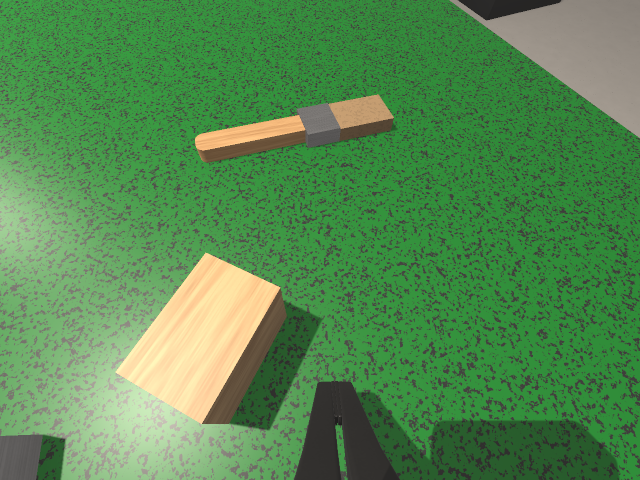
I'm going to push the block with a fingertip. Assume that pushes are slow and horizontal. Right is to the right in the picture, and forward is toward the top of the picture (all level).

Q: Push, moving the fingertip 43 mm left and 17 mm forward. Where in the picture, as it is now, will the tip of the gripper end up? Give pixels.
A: [236, 343]

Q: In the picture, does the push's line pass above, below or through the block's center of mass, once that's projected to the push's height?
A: Through it

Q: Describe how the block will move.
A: It slides along with almost no turn.

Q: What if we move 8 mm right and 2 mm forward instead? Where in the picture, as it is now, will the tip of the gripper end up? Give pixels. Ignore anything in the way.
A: [353, 380]

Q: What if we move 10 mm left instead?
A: [309, 384]

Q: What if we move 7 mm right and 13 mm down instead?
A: [346, 388]
